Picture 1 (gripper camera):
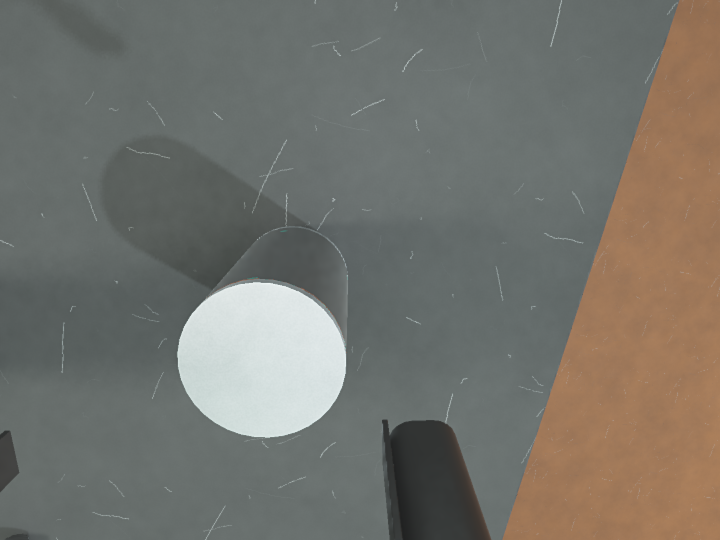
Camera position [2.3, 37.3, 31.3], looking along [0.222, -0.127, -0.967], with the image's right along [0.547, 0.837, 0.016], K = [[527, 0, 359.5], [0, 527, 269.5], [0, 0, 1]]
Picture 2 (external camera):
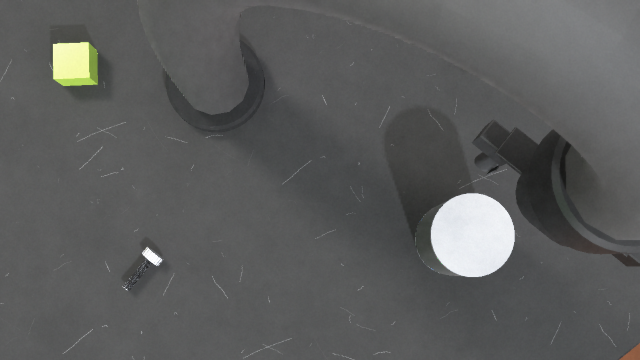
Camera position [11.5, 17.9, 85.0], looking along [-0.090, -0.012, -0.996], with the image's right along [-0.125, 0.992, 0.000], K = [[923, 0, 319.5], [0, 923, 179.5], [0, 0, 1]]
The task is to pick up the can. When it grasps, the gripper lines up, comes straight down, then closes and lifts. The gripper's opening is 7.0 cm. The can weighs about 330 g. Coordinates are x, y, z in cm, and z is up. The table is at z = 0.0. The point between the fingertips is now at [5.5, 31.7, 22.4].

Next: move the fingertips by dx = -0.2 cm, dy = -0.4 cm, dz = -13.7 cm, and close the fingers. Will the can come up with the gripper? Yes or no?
No

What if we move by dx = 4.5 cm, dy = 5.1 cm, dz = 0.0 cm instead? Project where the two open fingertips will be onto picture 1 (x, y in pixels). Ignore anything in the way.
[365, 491] and [719, 480]

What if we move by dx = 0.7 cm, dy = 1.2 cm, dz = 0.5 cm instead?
[77, 463] and [461, 452]

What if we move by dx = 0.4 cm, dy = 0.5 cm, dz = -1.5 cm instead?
[88, 414] and [407, 405]

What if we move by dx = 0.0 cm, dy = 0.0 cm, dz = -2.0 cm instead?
[68, 400] and [376, 391]
